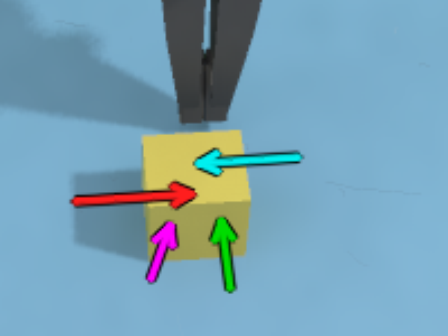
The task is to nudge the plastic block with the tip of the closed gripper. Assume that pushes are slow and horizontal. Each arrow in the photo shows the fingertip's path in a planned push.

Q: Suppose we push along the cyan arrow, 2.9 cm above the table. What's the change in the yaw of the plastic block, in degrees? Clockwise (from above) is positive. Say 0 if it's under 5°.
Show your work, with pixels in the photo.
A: The push goes from (297, 157) to (199, 163).
In the photo, it goes mostly left.
The center of mass is at (194, 196). Projected to the push's height, it's at (194, 181).
The push's line passes above the center of mass.
Pushing left, above the center of mass, turns it counterclockwise.
Answer: -21
